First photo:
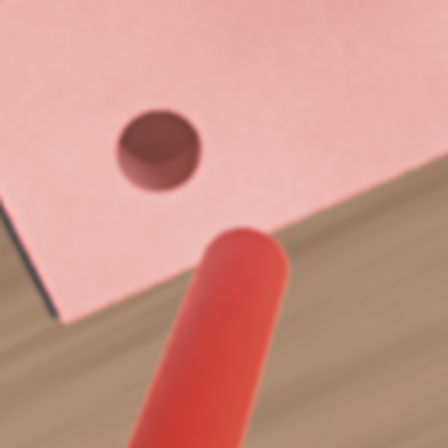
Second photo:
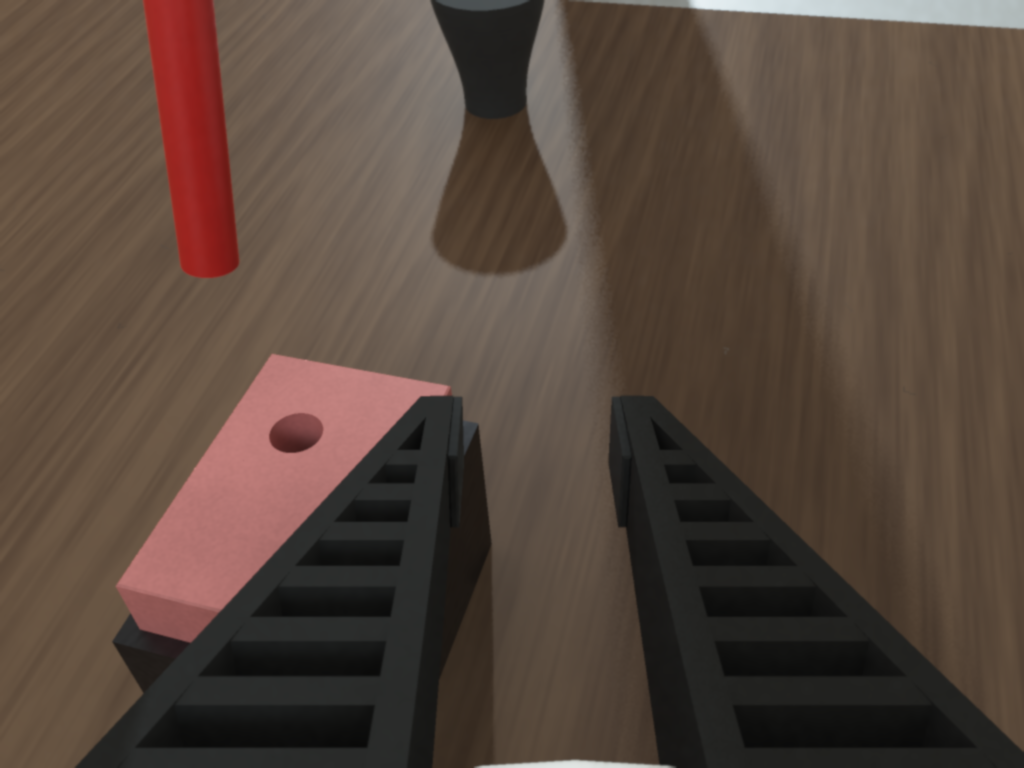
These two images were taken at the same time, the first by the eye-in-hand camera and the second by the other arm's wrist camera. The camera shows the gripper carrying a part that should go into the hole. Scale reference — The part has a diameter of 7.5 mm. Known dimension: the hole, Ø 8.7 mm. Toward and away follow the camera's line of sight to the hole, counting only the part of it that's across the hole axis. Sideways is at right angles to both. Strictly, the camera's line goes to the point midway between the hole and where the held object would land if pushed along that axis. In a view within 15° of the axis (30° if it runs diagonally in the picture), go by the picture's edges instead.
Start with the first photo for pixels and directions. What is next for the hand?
Swing the part's tail end 9.7° to the right and 2.6° further from the camera, pivoting on its tip. Shift the part 6 mm to the left. Then slide it straight in.
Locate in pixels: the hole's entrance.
x=159, y=151
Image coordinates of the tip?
x=243, y=269
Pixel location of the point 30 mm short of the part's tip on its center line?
x=200, y=400
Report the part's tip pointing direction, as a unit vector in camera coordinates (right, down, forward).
[0.17, -0.40, 0.90]
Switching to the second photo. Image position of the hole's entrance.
x=296, y=432
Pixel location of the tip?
x=210, y=262
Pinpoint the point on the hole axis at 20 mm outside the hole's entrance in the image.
x=268, y=340
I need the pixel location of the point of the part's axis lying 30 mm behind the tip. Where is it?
x=182, y=34
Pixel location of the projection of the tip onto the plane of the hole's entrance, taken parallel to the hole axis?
x=273, y=457
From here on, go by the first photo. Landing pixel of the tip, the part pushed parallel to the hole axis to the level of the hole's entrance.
x=217, y=136
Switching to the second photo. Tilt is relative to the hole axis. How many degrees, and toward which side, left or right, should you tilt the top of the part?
9.3 degrees, left
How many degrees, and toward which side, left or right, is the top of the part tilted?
9.3 degrees, right
